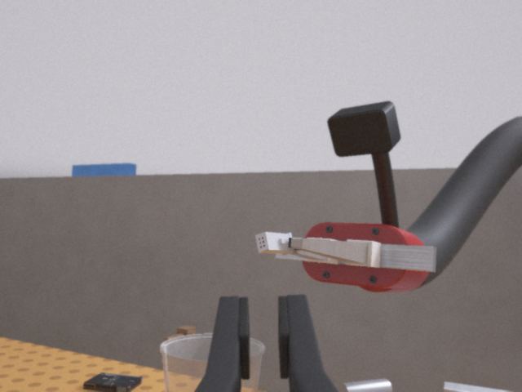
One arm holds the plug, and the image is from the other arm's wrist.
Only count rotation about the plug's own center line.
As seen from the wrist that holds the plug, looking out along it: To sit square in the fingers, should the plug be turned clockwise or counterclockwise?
counterclockwise
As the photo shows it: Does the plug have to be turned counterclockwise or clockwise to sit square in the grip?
clockwise
